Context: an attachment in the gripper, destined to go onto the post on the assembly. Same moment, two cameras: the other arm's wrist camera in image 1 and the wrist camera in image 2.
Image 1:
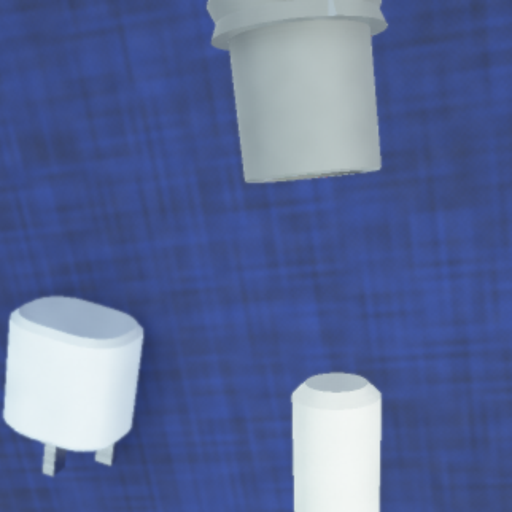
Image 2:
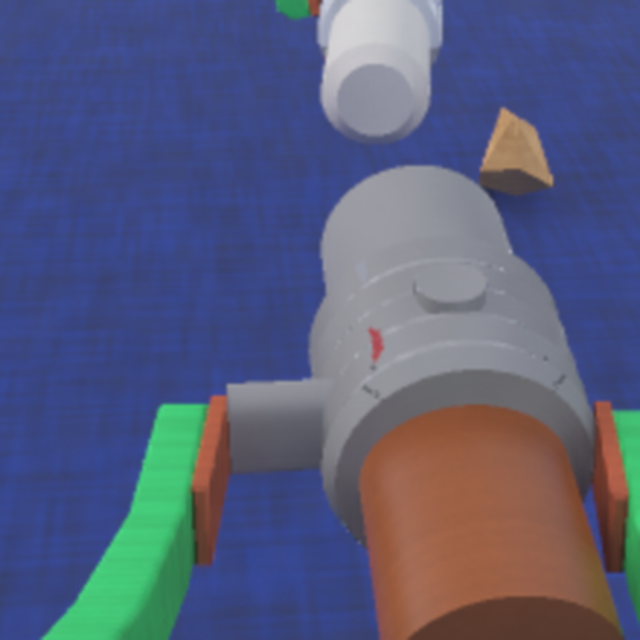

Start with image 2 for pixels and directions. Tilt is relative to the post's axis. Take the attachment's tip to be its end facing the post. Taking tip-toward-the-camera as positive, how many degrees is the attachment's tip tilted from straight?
5.6 degrees

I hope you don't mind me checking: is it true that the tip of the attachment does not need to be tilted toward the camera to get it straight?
Yes

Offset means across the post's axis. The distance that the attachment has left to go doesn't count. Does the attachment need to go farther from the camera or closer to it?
Closer to the camera, by 5.5 mm.

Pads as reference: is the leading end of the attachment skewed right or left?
Left

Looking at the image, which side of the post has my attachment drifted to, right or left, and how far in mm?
Right, 5.0 mm

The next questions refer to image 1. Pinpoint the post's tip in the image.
(336, 382)

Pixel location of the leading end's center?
(313, 176)

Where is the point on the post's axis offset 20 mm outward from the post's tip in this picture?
(336, 247)

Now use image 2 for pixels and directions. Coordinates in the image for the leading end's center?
(412, 244)

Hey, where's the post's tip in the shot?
(375, 99)

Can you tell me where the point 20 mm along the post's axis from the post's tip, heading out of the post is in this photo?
(370, 162)

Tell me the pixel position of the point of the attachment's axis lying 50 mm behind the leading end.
(484, 564)

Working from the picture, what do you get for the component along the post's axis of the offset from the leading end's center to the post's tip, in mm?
29.1 mm

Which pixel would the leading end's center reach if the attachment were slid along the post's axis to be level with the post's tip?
(414, 143)

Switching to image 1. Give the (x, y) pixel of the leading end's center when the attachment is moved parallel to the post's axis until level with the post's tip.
(315, 369)

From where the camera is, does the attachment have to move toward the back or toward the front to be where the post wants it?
front

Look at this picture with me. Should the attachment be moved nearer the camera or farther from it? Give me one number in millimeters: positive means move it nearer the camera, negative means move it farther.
+6.7 mm

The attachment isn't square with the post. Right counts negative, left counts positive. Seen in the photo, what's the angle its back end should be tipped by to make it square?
-5.3°

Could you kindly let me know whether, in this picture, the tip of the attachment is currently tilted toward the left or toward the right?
The tip is tilted toward the right.

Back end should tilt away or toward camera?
toward
